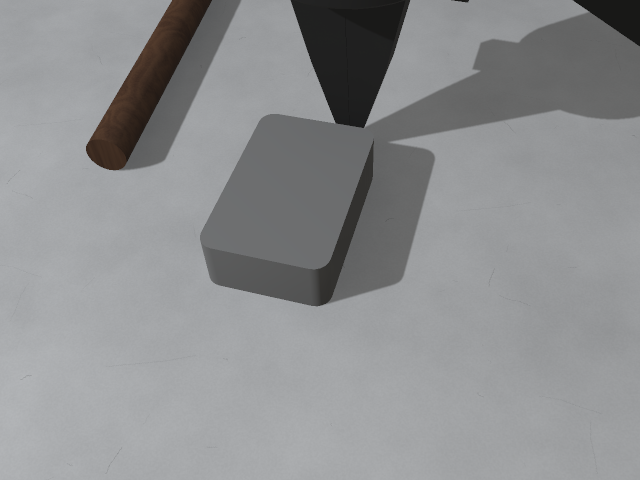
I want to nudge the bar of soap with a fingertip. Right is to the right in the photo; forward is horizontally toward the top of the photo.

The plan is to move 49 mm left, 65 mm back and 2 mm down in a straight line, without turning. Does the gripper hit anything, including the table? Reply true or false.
true
